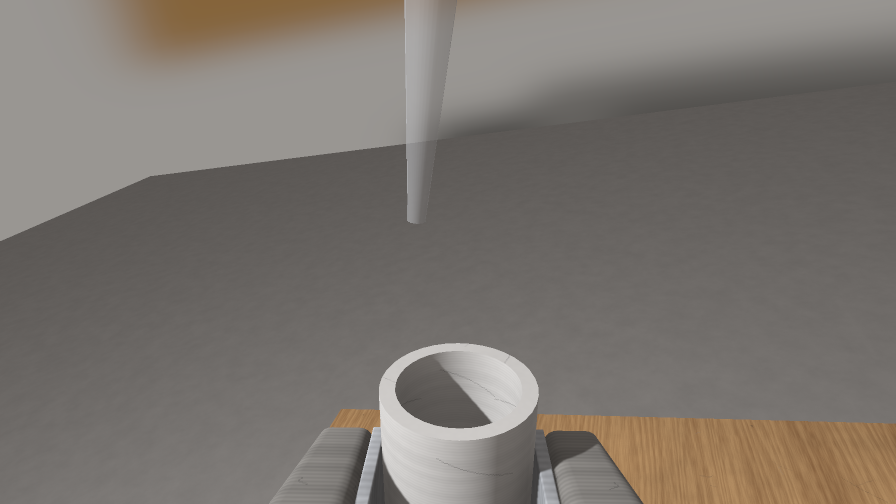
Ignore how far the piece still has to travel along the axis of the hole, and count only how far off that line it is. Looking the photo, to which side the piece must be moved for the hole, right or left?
Right
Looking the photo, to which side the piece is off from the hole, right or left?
Left
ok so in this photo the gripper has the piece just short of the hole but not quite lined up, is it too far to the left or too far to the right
too far to the left
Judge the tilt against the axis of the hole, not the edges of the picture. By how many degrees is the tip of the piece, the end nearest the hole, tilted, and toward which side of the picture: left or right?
5° to the left
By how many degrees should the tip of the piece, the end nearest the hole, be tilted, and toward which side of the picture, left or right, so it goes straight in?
5° to the right
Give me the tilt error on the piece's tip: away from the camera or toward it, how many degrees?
Toward the camera, 2°
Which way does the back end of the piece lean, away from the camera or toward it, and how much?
Away from the camera, 2 degrees.
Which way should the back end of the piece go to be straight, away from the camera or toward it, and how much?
Toward the camera, 2 degrees.
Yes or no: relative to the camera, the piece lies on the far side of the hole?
Yes
